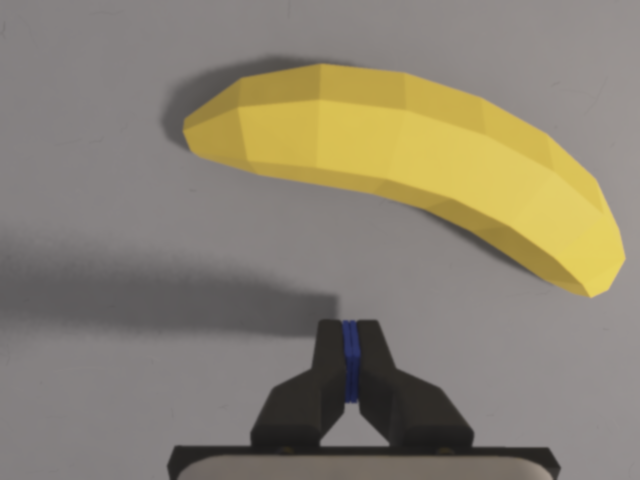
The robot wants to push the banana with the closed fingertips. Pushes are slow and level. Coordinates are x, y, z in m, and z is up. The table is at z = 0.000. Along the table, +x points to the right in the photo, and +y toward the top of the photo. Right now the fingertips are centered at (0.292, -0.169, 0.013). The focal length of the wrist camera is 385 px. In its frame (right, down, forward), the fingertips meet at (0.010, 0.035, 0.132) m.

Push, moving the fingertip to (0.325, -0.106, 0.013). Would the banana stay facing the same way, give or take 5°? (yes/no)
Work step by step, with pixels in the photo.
The push goes from (347, 342) to (474, 159).
In the photo, it goes mostly up.
The center of mass is at (440, 172).
The push's line passes right of the center of mass.
Pushing up, right of the center of mass, turns it counterclockwise.
Answer: no
